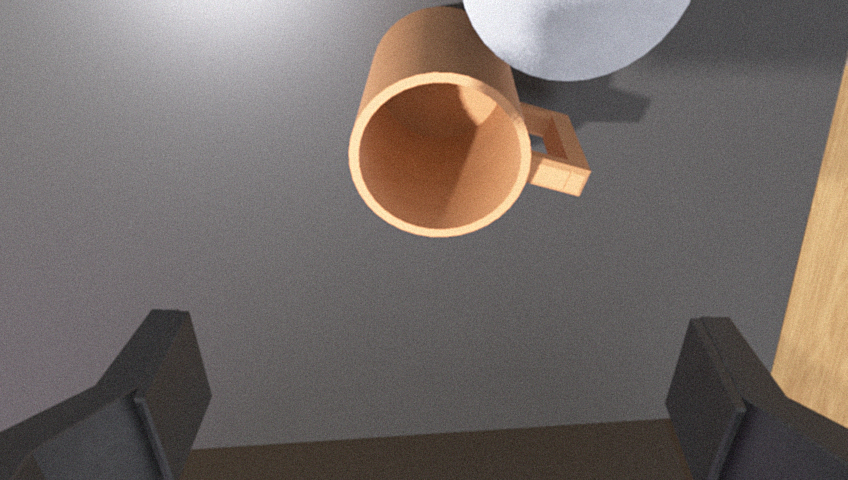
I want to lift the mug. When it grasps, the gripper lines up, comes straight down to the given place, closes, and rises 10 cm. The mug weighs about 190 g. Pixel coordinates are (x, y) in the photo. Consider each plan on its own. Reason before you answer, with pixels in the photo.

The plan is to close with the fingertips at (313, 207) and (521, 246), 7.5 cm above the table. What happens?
Way in: clear.
The fingers overlap it by 1.6 cm from their tips.
They meet a corner or a slope.
That's too steep for friction to hold.
Answer: It slips out as the fingers close.

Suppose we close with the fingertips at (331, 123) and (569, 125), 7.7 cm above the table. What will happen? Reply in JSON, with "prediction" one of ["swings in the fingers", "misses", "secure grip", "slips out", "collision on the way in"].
Way in: clear.
The fingers overlap it by 1.4 cm from their tips.
Width at the pads: 6.7 cm
Once gripped, the pads press on it head-on.
Weight: about 190 g
Center of mass: (454, 112), 1.1 cm horizontally from the middle of where it's gripped
The pads can hold that.
Answer: {"prediction": "secure grip"}
